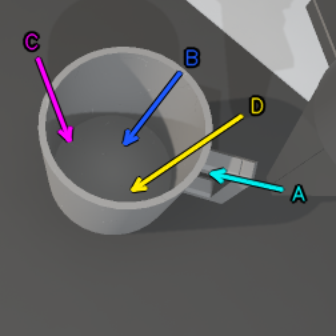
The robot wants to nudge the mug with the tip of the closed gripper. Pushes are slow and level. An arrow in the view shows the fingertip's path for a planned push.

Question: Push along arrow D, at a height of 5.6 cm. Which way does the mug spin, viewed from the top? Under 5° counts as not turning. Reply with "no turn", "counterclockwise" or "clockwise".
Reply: clockwise
